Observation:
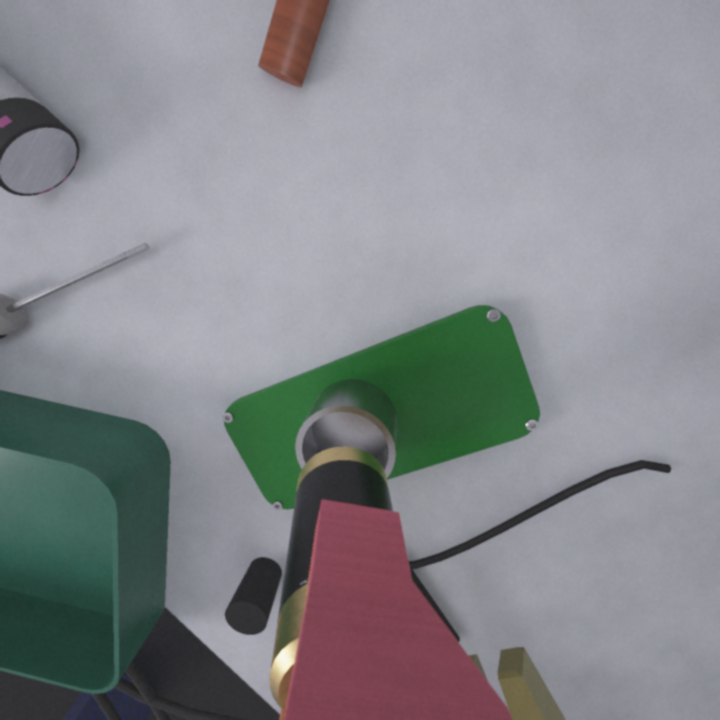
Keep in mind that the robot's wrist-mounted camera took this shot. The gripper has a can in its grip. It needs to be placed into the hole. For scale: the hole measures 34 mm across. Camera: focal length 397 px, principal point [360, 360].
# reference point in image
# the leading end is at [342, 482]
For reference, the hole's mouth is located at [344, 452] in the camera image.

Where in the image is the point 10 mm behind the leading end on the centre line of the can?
[343, 501]
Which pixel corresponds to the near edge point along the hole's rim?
[354, 413]
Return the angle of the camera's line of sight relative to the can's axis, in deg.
36
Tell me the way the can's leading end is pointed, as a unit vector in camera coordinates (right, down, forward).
[-0.06, -0.32, 0.94]
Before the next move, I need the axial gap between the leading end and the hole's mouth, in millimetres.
18.8
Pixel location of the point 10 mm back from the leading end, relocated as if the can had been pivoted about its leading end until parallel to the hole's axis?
[337, 500]
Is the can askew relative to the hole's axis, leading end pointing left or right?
left
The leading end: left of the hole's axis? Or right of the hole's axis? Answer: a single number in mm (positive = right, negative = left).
1.9
